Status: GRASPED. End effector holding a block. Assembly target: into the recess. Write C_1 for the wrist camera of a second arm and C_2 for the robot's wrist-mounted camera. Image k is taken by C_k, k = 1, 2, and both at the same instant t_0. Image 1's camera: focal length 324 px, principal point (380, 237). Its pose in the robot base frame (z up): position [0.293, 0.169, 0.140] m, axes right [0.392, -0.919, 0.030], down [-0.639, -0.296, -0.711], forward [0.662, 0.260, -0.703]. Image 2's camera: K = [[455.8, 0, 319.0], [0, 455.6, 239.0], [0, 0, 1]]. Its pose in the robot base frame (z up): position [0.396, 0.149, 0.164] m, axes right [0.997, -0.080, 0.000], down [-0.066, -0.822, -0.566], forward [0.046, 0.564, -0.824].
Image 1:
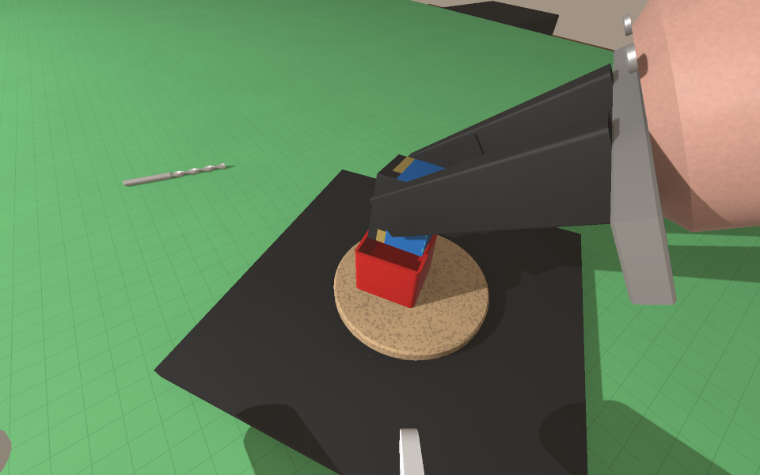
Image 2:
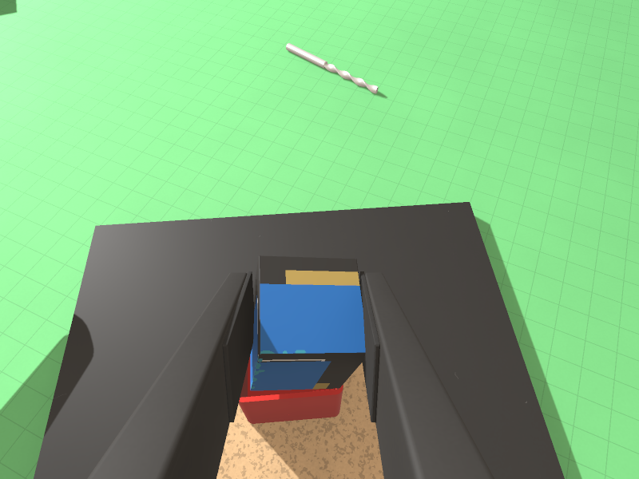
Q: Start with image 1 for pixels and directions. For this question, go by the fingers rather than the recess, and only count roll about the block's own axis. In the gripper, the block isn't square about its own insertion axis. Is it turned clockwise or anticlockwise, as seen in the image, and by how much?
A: anticlockwise, 4°
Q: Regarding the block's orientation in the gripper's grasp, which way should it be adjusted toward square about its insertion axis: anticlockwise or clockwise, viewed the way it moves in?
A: Clockwise
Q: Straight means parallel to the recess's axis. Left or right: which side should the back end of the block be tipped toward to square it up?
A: Left
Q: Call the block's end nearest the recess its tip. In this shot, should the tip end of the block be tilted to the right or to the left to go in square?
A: It should be tilted to the right.
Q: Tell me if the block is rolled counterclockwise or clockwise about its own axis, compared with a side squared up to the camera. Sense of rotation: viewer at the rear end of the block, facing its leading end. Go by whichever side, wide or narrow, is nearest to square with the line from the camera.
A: Clockwise
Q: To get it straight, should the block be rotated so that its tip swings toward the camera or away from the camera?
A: Away from the camera
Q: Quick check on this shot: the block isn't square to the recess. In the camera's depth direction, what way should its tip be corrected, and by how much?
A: Away from the camera, 10°
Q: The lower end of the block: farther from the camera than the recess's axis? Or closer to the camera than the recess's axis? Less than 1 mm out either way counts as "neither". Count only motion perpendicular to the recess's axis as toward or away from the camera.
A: Farther
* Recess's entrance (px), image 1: (398, 240)
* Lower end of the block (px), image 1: (403, 232)
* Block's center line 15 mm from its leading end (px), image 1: (410, 203)
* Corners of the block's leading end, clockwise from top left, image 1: (387, 212), (436, 228), (421, 257), (367, 237)
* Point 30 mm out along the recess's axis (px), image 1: (403, 184)
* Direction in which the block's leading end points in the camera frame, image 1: [-0.14, 0.80, 0.58]
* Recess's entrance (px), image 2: (287, 346)
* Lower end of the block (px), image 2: (293, 346)
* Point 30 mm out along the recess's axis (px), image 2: (280, 298)
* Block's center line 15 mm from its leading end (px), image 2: (302, 326)
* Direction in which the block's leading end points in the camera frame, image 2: [-0.19, 0.53, 0.82]
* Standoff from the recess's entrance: 3.4 mm
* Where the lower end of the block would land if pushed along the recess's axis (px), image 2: (294, 350)
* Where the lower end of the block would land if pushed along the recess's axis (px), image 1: (402, 238)
